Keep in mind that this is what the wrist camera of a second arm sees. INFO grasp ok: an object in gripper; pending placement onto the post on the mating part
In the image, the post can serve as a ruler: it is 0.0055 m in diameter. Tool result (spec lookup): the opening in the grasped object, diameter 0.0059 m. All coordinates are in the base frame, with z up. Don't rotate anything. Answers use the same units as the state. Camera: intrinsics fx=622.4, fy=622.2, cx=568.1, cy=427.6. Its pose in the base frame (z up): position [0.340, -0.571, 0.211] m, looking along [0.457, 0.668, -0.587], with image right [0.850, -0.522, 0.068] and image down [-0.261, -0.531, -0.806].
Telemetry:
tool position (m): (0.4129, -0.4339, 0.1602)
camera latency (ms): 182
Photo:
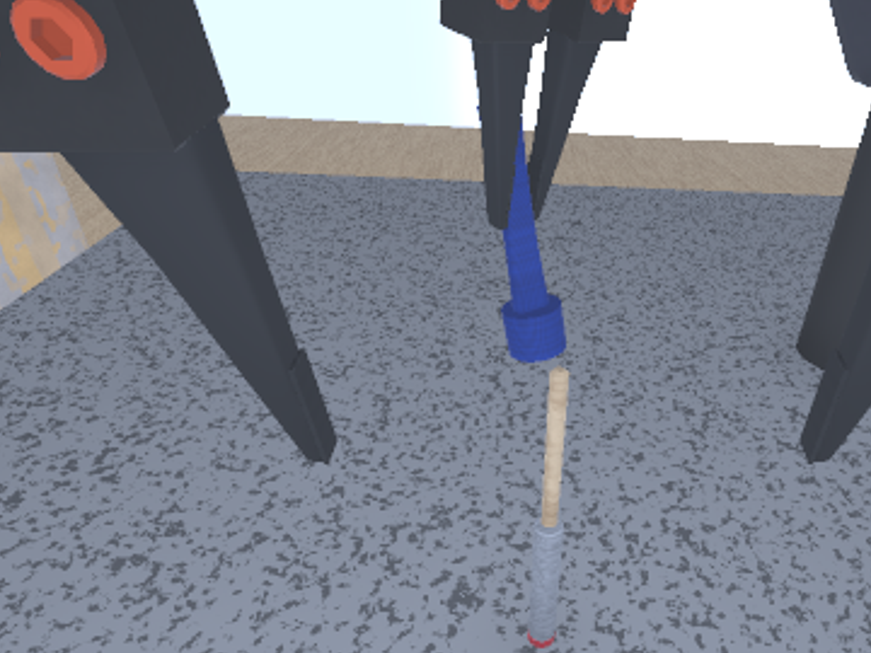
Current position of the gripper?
(0.4129, -0.4339, 0.1602)
